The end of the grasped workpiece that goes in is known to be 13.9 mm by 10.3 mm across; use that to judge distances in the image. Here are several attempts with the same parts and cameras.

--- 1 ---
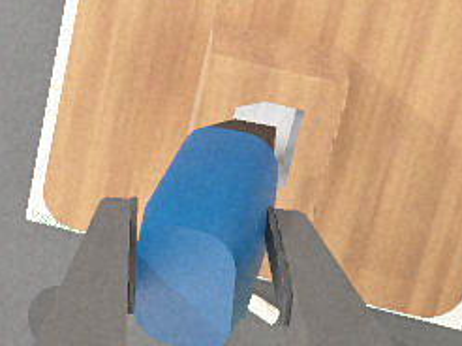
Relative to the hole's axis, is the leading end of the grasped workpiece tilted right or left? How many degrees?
11 deg right
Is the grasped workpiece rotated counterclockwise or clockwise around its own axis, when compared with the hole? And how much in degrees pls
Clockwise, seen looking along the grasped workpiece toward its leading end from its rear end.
8 deg counterclockwise
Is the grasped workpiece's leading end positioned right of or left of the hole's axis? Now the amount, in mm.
3.7 mm left
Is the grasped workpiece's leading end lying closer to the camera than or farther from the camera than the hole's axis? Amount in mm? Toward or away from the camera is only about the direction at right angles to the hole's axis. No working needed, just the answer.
2.8 mm closer
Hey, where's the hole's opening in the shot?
(261, 142)

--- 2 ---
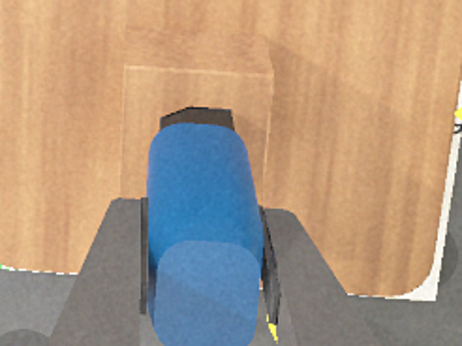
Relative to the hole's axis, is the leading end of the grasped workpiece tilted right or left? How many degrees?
0 deg
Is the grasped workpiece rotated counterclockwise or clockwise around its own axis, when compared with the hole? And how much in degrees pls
0 deg
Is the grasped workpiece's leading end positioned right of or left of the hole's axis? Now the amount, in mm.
0.0 mm
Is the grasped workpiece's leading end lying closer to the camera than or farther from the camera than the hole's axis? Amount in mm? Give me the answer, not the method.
0.0 mm
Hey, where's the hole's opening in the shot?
(193, 149)

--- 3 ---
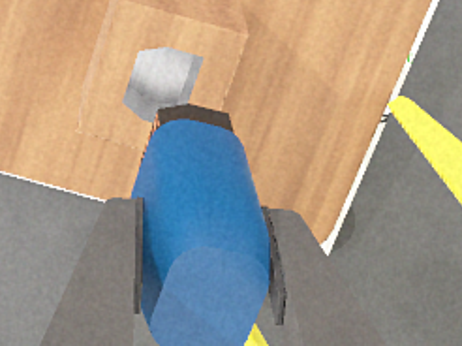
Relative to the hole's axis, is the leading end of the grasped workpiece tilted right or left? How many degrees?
3 deg left
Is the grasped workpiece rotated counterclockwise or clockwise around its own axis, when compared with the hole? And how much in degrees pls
0 deg
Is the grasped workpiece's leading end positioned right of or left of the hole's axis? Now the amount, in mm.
2.6 mm right
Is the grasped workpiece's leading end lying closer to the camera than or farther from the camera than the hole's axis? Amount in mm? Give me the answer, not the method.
0.9 mm farther
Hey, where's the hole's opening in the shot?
(160, 85)

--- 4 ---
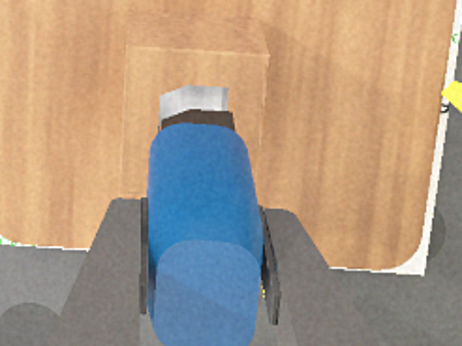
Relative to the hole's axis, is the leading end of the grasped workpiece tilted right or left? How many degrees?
0 deg
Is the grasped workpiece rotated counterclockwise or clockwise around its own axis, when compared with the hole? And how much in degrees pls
0 deg
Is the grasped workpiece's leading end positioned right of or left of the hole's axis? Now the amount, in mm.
0.0 mm
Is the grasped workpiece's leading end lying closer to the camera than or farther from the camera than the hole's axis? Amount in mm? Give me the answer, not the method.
0.1 mm closer
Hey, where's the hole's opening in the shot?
(191, 126)

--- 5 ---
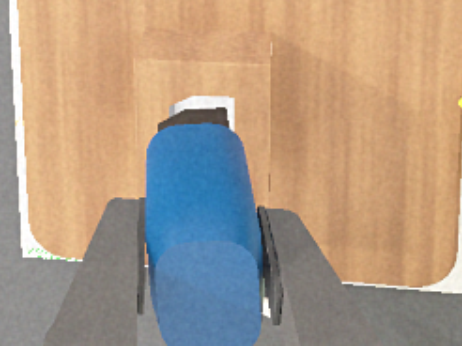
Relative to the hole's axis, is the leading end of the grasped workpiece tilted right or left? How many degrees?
8 deg left
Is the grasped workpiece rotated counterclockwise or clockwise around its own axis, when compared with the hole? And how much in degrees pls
3 deg counterclockwise
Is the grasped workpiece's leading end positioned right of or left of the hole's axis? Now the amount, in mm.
0.7 mm left
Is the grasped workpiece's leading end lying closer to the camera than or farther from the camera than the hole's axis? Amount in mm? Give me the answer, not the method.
4.1 mm closer
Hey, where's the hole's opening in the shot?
(201, 136)

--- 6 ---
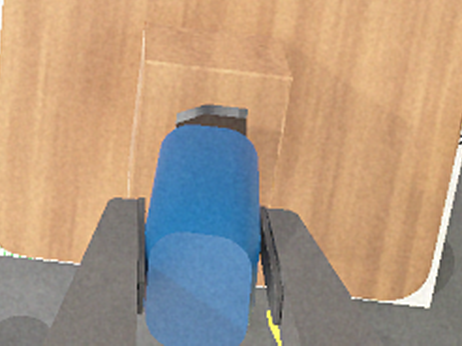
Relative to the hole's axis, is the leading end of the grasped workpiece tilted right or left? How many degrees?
5 deg right
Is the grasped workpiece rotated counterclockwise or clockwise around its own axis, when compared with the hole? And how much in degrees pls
3 deg counterclockwise
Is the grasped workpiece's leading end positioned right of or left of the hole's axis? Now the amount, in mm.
0.0 mm
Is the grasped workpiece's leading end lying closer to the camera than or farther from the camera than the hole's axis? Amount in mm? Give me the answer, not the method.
0.0 mm
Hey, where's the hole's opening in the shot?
(207, 146)

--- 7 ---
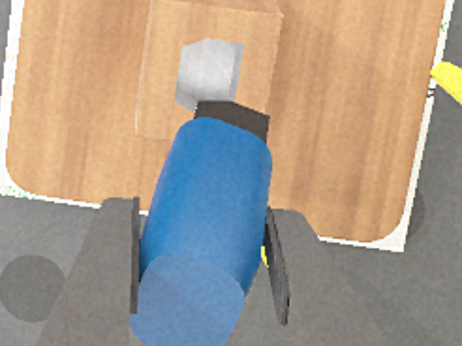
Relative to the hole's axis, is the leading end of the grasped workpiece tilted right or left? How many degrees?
14 deg right
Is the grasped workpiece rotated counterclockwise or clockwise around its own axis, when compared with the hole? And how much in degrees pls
10 deg clockwise
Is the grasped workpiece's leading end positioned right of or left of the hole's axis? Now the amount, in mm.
0.1 mm right
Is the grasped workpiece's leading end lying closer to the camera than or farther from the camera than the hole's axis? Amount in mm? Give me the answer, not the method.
0.0 mm
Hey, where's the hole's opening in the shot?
(208, 78)

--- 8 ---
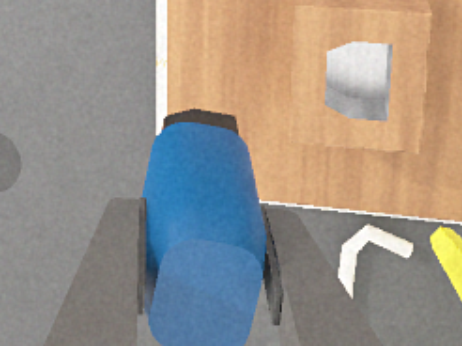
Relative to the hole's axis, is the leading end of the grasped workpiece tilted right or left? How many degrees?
9 deg left
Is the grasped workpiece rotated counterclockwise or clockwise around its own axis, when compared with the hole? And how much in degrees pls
11 deg clockwise
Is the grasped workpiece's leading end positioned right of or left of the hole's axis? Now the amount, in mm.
25.1 mm left
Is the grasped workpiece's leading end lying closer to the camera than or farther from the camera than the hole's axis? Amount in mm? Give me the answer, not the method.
1.8 mm farther
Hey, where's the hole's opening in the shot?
(357, 81)
